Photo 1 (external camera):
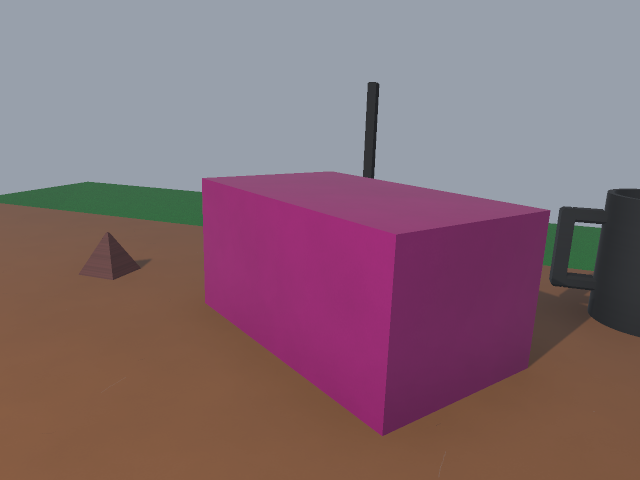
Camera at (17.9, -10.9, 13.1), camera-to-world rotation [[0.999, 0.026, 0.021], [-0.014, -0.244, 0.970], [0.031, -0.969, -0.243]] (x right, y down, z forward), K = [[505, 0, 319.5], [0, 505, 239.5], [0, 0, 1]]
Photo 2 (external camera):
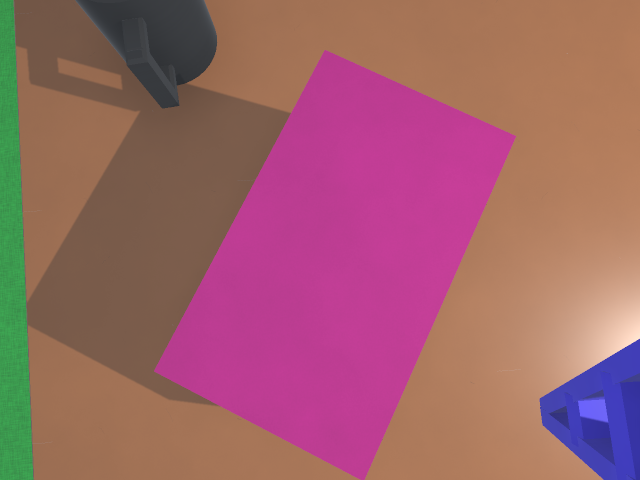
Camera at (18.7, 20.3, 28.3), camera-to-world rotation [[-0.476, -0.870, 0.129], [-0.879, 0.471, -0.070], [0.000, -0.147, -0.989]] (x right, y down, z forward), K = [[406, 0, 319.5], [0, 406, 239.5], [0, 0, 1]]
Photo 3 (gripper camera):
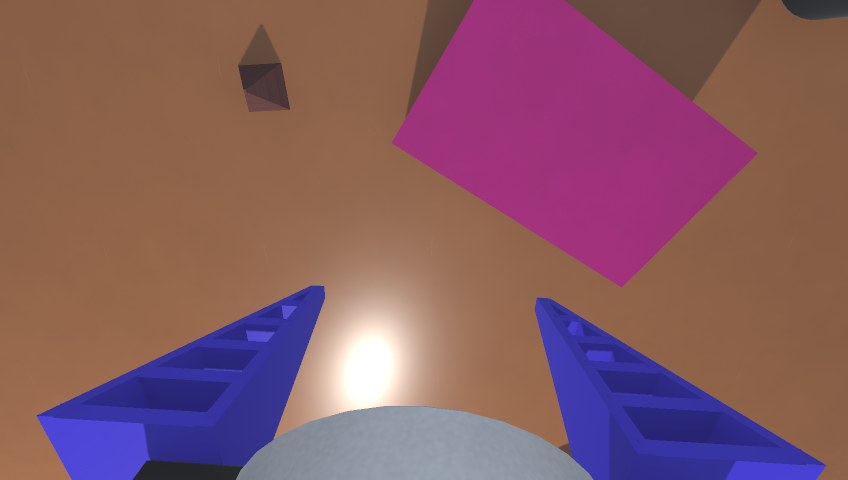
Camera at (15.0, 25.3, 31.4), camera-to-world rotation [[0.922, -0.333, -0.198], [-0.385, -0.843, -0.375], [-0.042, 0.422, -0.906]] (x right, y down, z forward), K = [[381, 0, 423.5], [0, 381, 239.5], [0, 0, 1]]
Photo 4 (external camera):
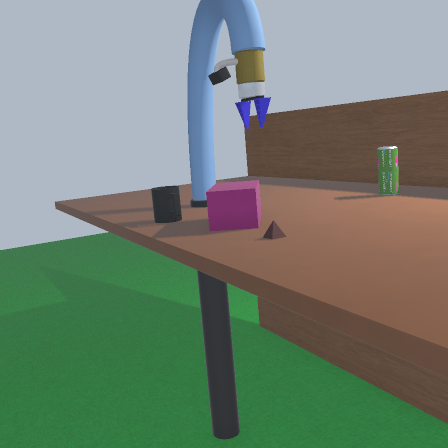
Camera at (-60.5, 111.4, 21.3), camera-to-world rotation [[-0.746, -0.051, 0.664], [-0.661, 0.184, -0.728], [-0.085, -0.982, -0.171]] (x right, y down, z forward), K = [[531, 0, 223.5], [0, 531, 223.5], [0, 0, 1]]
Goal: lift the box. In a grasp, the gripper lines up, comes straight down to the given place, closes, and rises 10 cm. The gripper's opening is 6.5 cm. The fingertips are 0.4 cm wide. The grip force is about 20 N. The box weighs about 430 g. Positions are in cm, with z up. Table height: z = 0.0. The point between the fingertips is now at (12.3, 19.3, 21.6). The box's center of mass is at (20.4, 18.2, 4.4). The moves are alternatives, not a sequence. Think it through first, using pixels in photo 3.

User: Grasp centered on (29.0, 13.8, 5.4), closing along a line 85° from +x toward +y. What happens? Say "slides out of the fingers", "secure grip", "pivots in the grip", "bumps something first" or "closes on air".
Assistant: Open fingertips: (703, 99) and (704, 194)
Their height above the table: 5.4 cm
Way in: clear.
The fingers overlap it by 3.3 cm from their tips.
They meet a corner or a slope.
That's too steep for friction to hold.
Answer: slides out of the fingers

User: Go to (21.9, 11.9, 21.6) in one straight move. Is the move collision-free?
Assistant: Path of the gripper's tip: (429, 297) to (785, 385)
Height above the table: 21.6 cm to 21.6 cm
Nothing is in the way.
Answer: Yes
